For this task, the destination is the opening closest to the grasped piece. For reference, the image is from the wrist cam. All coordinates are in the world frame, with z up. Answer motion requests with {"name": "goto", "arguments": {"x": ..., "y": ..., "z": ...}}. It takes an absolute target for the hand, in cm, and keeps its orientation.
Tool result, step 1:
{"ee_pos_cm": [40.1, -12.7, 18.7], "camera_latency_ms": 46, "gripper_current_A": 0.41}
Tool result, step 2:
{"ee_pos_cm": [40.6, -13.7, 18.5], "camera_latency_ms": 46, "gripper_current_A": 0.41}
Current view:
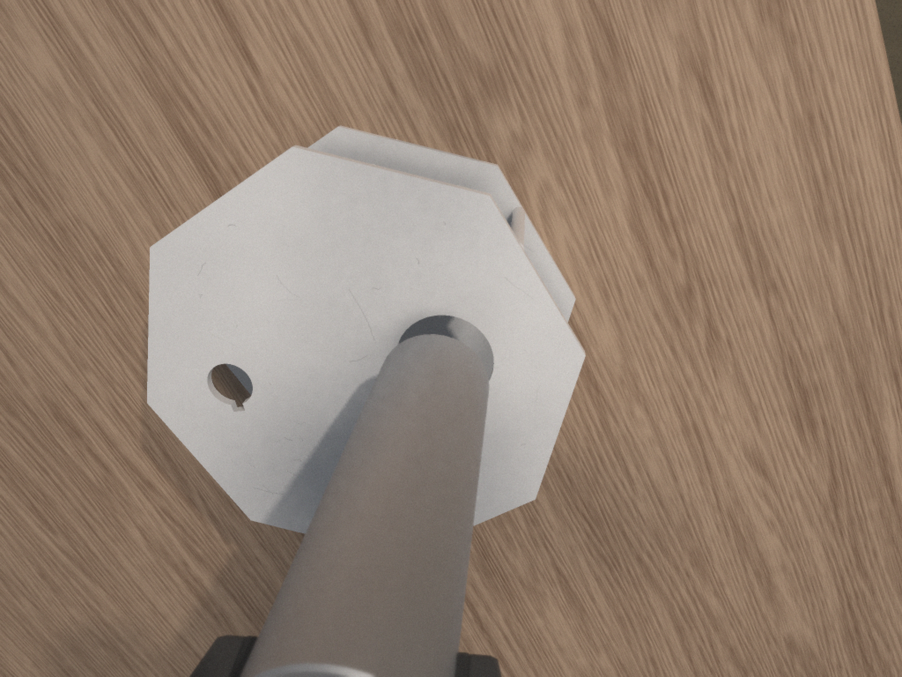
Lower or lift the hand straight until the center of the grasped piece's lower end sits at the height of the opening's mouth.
{"name": "goto", "arguments": {"x": 40.6, "y": -13.7, "z": 15.9}}

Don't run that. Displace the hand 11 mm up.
{"name": "goto", "arguments": {"x": 40.6, "y": -13.7, "z": 19.6}}

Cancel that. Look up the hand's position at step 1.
[40.1, -12.7, 18.7]
